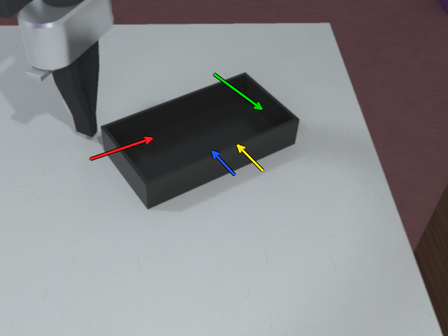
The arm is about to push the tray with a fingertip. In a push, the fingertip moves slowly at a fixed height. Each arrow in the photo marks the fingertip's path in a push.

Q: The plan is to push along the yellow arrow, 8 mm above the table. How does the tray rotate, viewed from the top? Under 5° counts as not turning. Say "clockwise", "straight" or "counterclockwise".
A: counterclockwise
